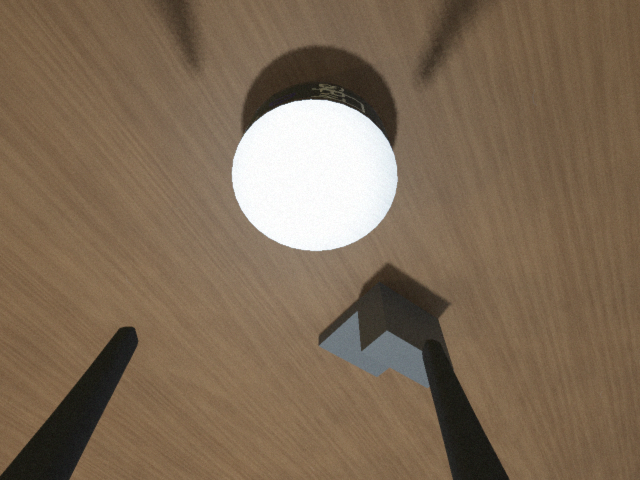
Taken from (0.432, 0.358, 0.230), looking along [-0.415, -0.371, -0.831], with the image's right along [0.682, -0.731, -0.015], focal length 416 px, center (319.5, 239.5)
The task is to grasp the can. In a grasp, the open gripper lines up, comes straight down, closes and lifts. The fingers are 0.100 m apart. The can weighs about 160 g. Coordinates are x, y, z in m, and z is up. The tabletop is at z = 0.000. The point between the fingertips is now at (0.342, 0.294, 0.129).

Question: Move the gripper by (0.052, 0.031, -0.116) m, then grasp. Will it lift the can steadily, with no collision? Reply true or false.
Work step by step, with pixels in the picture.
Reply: Open fingertips: (221, 77) and (421, 88)
Their height above the table: 0.013 m
Way in: clear.
The fingers overlap it by 0.022 m from their tips.
They only catch its edge, so the first finger pushes it aside.
Answer: false

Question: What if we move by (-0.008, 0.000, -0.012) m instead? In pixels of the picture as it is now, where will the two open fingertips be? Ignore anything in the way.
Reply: (138, 321) and (401, 332)
